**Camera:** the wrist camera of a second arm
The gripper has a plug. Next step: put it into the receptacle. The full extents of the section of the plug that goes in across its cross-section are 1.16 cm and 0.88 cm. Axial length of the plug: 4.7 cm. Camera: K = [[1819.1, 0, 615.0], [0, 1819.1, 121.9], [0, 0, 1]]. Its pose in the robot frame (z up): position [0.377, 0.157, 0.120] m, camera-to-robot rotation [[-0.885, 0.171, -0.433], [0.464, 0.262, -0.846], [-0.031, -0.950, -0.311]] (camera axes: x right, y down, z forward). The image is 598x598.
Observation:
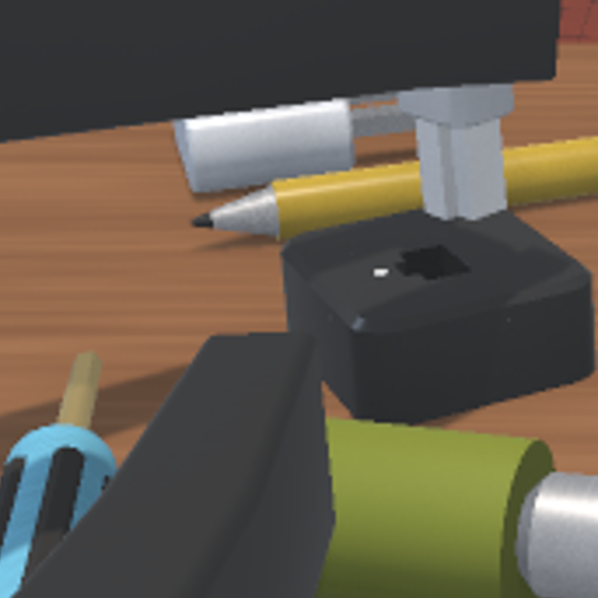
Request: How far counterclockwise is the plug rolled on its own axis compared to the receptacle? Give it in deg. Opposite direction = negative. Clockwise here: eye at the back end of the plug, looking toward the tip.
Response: 16
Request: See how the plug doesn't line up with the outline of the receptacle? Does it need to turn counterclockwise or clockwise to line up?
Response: clockwise
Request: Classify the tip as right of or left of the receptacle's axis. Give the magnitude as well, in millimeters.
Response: right, 5 mm
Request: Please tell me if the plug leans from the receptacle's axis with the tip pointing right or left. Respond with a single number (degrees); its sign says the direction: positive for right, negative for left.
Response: 1
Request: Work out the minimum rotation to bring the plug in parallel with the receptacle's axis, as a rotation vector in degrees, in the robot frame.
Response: [-1, -1, 0]
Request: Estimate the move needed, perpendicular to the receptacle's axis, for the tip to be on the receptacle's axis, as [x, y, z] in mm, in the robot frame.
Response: [4.7, -1.6, 0.0]
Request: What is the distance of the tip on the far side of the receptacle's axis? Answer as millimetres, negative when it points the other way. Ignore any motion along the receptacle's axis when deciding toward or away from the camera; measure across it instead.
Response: 0
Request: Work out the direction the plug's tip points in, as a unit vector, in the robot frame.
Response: [-0.02, 0.01, -1.00]
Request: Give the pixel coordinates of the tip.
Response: (464, 206)
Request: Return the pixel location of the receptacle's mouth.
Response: (435, 262)
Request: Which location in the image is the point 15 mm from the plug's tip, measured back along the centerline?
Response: (456, 111)
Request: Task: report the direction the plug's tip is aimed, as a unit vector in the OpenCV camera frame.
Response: [0.06, 0.95, 0.31]
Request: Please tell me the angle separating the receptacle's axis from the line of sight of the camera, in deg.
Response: 68°
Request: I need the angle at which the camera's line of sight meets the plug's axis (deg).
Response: 70°
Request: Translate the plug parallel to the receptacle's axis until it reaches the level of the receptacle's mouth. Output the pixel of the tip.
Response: (468, 259)
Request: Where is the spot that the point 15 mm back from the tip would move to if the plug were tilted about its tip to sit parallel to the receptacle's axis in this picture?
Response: (458, 110)
